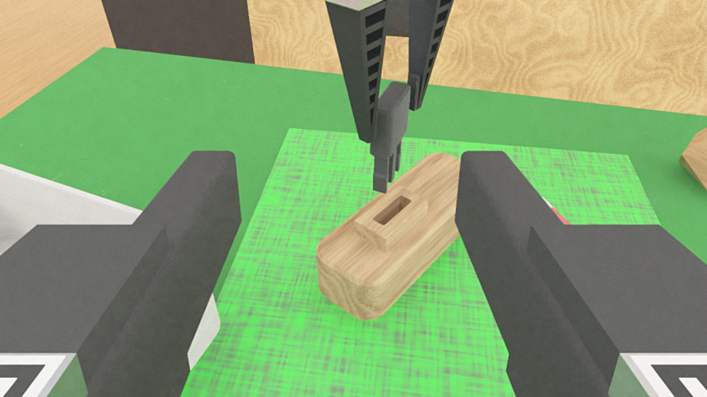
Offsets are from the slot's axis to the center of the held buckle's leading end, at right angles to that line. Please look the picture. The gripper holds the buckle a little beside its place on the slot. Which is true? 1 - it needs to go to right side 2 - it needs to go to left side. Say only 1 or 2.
1

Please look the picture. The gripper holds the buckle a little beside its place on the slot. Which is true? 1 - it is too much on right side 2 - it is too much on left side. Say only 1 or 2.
2

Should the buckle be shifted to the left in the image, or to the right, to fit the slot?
It should be shifted to the right.

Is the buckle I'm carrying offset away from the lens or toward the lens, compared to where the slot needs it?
It's offset away from the lens.

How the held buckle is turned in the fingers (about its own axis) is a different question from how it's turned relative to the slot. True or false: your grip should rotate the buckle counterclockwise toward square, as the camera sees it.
False

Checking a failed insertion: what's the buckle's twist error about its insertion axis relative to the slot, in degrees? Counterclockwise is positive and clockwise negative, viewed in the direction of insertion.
17°

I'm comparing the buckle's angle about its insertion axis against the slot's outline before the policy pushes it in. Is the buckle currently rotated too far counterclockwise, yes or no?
Yes.
